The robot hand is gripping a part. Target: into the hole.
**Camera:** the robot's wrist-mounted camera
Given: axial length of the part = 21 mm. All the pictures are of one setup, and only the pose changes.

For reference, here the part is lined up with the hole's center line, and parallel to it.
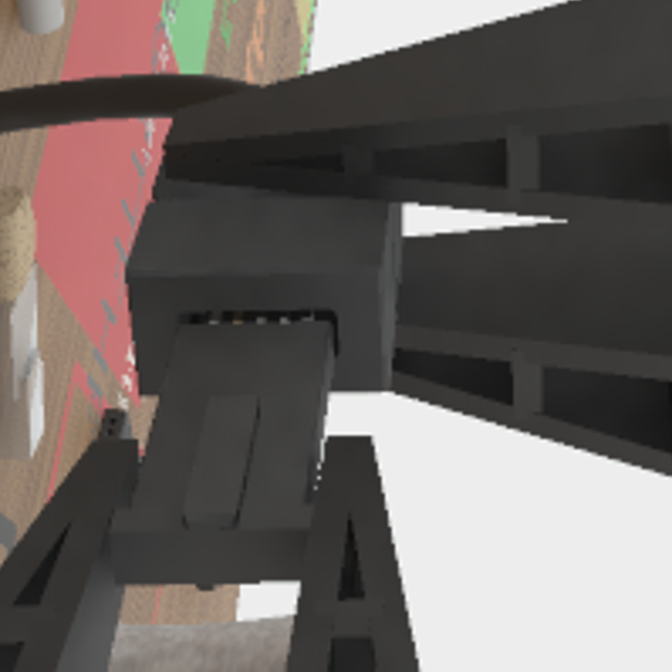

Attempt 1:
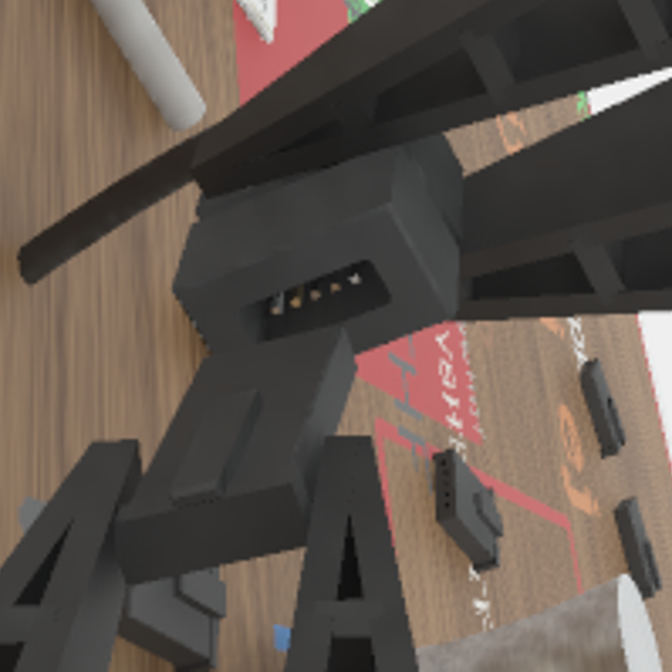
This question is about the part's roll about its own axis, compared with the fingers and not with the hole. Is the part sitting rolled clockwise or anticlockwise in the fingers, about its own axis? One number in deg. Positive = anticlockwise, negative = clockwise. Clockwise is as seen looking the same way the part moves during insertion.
16.4

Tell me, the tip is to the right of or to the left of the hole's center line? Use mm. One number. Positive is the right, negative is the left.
-1.9

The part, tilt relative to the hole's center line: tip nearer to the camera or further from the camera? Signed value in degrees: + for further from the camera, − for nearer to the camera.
8.0

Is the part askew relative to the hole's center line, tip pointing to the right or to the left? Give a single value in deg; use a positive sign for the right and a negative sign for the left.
7.2

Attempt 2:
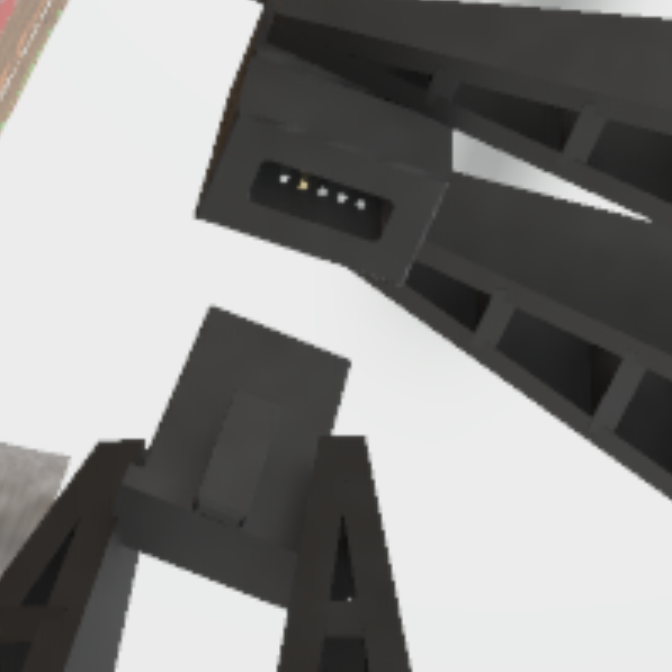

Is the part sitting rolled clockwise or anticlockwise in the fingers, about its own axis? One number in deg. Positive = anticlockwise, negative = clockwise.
-22.4

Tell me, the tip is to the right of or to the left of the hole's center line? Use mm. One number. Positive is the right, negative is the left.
-1.8

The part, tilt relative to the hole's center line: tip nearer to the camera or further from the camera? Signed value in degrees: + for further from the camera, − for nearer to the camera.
3.2

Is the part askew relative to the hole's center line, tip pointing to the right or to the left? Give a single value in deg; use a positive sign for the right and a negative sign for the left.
6.0
